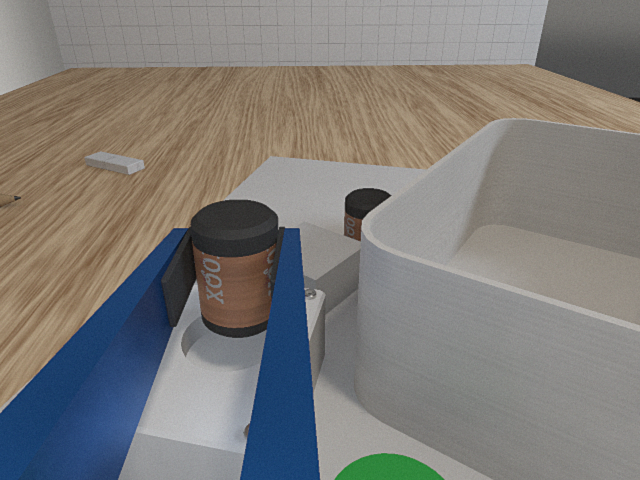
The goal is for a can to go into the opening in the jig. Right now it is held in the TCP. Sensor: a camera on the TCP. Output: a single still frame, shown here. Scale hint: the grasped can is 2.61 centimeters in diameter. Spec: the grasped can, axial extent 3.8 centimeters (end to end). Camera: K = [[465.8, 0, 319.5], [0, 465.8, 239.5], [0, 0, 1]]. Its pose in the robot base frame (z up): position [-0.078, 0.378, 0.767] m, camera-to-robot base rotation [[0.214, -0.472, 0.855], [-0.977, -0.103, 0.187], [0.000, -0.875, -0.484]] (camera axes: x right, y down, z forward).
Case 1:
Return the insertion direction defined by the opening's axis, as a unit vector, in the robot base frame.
[0.00, 0.00, -1.00]

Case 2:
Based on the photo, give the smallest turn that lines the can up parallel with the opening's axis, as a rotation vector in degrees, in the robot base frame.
[-1, -1, 0]

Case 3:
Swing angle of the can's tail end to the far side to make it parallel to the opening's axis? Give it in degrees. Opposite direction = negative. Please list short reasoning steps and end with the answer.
If it were straight, the can would be seen about 52° from end-on
It's seen about 53° from end-on
Its tail end leans 53 - 52 = 1° to the far side, so its bottom points to the near side
Final answer: -1

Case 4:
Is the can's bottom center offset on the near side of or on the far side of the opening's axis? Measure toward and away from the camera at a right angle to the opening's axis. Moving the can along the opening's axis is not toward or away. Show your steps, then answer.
Bottom at (241, 316), opening at (232, 335)
Gap along the axis ≈ 5.4 mm
Pushed straight in, it lands at (243, 329)
Its miss has a component of 4.6 px to the far side
Scale that way ≈ 1.9 px/mm
Offset = 4.6 / 1.9 = 2.4 mm
Final answer: far side

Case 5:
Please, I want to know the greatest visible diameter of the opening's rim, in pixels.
102

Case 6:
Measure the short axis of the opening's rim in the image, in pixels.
65

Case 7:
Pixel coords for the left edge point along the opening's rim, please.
(181, 342)

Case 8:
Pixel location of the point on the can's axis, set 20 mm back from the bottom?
(238, 265)

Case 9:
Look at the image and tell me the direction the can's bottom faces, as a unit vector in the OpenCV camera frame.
[-0.02, 0.88, 0.47]

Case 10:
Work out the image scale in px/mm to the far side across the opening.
1.9

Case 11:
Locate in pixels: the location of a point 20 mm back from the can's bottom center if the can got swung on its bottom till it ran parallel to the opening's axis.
(236, 266)

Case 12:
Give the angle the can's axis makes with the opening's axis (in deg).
2
